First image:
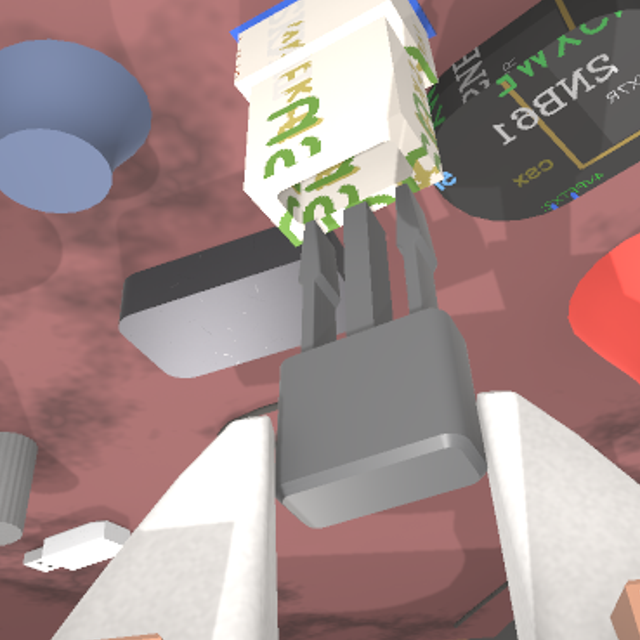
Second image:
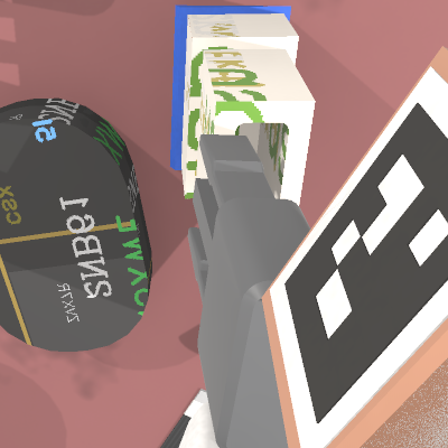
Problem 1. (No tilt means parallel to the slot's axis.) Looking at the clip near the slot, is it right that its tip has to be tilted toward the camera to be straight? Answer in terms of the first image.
Yes

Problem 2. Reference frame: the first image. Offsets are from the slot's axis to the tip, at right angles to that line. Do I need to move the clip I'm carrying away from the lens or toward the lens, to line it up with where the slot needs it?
I need to move it toward the lens.

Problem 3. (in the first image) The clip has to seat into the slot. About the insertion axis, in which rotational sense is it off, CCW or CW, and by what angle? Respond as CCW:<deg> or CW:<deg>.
CW:4

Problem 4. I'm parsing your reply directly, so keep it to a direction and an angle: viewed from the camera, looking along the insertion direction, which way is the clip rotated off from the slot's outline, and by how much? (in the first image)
clockwise 4°

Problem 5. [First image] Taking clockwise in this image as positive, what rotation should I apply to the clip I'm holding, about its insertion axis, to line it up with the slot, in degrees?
-4°

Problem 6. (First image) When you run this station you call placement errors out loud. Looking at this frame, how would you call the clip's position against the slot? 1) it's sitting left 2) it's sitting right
2

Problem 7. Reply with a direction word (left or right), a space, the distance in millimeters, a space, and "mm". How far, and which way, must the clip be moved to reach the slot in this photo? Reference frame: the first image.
left 2.5 mm

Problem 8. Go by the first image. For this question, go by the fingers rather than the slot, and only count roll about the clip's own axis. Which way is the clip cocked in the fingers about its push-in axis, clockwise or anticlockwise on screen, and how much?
anticlockwise, 22°

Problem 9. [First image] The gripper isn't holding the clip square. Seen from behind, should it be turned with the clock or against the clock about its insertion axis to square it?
It should be turned with the clock.
